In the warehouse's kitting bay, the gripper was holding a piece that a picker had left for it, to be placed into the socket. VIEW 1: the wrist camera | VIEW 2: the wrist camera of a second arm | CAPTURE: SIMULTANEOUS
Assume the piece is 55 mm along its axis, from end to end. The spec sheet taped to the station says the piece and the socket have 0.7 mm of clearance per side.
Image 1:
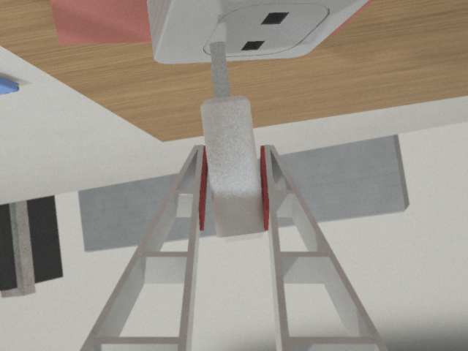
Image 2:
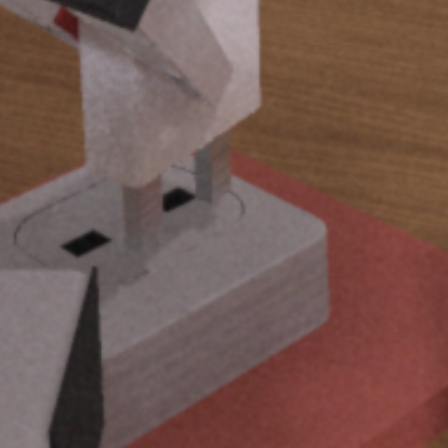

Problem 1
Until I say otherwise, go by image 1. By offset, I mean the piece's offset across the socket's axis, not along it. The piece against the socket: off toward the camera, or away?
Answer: toward the camera

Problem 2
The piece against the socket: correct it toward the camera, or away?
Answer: away

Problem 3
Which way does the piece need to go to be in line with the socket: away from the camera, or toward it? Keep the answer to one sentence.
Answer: It needs to go away from the camera.

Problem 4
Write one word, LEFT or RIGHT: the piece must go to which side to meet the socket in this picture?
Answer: RIGHT

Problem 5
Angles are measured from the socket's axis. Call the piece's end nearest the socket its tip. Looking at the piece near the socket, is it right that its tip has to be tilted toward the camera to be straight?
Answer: No
